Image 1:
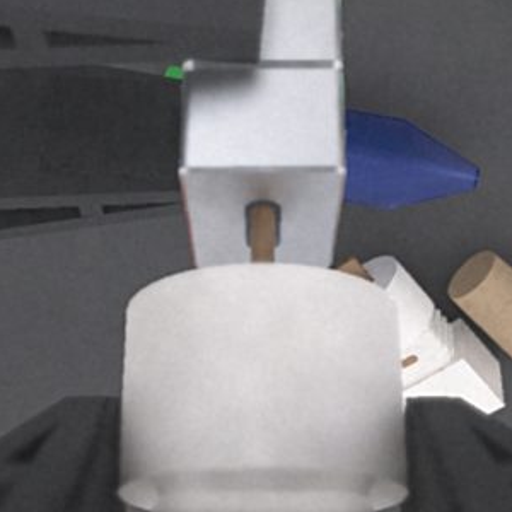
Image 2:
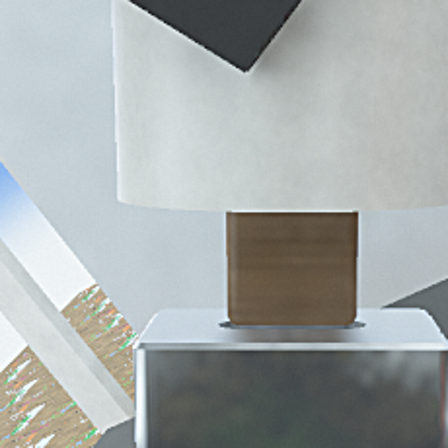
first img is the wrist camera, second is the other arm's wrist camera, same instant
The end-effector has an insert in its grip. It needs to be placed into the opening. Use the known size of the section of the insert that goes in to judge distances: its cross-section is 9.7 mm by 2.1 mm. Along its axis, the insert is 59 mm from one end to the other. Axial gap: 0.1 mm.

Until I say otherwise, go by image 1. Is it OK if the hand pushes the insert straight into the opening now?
Yes. It's lined up and straight, so guide it straight in.
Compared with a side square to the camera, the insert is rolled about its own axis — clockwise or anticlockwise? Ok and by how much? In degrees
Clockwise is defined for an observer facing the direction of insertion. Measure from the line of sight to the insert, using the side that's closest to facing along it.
0 deg
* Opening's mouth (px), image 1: (262, 226)
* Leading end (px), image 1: (262, 227)
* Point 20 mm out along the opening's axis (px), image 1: (262, 428)
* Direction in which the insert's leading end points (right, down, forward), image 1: [0.00, -0.93, 0.36]
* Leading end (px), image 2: (292, 322)
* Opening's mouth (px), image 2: (292, 324)
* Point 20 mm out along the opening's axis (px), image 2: (292, 47)
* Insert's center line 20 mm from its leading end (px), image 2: (292, 45)
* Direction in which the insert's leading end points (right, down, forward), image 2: [0.00, 0.97, 0.22]
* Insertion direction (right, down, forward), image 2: [0.00, 0.97, 0.22]
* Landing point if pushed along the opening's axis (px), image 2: (292, 324)
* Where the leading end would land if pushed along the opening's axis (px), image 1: (262, 226)
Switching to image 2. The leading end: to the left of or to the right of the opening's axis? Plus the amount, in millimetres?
0 mm
